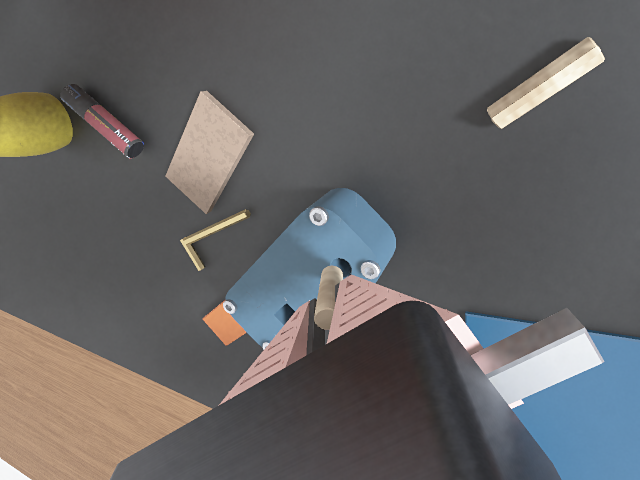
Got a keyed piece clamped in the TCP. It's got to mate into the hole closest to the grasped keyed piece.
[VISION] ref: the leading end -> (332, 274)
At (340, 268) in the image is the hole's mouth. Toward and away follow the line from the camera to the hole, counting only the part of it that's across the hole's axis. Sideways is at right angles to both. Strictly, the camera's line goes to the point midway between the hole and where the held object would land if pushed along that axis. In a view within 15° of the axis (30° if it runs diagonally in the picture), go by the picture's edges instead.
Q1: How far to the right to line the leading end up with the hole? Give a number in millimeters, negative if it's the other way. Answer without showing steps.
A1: 0.9
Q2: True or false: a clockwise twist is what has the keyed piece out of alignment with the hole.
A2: True
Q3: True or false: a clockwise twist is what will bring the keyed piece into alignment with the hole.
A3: False
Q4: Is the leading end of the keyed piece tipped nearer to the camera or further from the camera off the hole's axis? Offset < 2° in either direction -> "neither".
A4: further
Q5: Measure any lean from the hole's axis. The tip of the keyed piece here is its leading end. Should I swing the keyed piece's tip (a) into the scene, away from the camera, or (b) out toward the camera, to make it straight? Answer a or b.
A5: b
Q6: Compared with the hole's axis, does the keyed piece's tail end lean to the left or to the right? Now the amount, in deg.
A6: 14° right
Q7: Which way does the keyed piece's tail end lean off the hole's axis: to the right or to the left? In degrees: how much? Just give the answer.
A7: 14° right
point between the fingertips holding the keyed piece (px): (329, 296)
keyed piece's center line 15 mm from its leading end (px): (329, 295)
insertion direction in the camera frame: [0.42, -0.42, 0.81]
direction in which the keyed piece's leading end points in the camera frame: [0.08, -0.37, 0.93]
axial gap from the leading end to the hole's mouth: 5.4 mm
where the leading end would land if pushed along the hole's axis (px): (338, 267)
